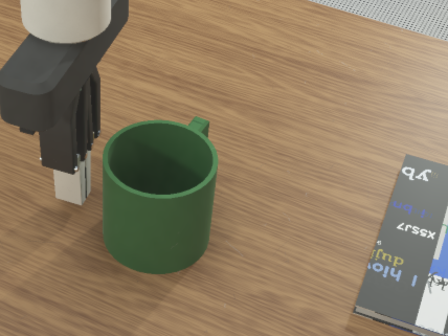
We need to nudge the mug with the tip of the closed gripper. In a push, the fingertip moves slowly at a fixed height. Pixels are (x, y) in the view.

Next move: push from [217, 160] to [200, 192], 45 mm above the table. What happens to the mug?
It slides, and turns clockwise by about 25° (seen from above).

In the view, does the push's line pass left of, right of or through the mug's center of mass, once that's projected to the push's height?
Right of it

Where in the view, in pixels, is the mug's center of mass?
[161, 198]

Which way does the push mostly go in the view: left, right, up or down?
down
